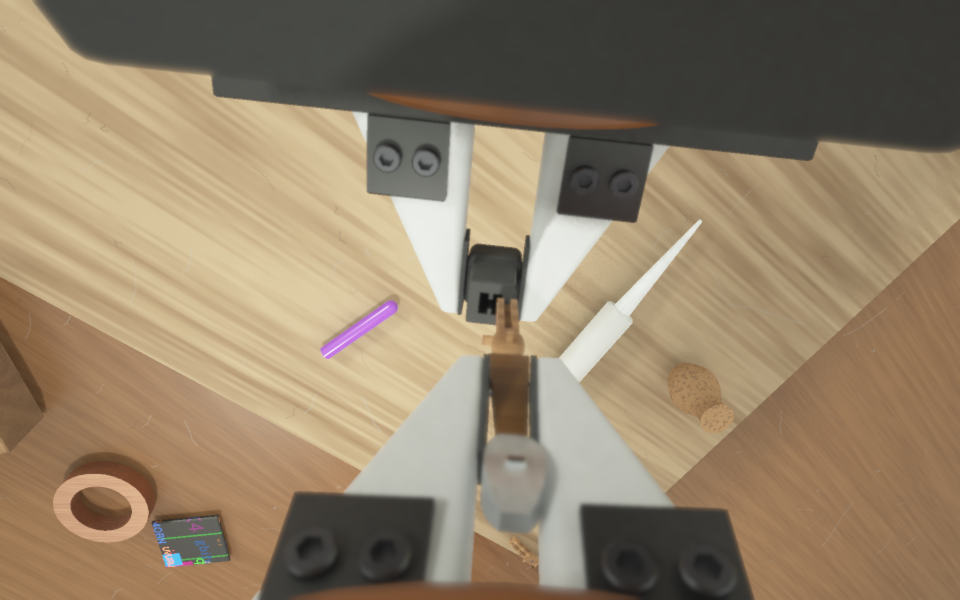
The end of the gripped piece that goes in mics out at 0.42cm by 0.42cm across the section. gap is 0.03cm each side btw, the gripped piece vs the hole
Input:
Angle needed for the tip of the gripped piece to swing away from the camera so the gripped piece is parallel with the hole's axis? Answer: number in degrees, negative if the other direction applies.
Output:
1

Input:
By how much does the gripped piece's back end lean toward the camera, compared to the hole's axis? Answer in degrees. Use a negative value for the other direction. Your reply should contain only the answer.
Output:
-1

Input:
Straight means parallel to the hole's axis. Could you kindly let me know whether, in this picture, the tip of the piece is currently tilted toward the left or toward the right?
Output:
The tip is tilted toward the left.

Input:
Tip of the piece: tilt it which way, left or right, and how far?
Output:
2° to the right

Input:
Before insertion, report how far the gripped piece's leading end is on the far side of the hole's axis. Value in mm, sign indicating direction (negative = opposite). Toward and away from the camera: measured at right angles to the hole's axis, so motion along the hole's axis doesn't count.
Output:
0

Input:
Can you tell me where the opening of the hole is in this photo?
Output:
[490, 304]

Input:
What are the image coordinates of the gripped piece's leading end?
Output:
[506, 307]

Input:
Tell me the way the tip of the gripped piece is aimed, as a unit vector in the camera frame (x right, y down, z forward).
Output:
[0.03, -0.37, 0.93]

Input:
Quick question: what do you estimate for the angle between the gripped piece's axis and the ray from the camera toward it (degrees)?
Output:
22°

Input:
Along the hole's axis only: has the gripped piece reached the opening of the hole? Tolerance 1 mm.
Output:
Yes

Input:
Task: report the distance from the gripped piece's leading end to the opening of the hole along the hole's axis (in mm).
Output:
0 mm

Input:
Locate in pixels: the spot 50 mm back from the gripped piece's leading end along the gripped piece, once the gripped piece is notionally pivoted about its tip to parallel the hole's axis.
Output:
[500, 438]

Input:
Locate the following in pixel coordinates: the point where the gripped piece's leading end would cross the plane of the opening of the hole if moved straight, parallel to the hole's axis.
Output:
[506, 307]

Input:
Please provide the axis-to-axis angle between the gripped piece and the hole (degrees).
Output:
2°
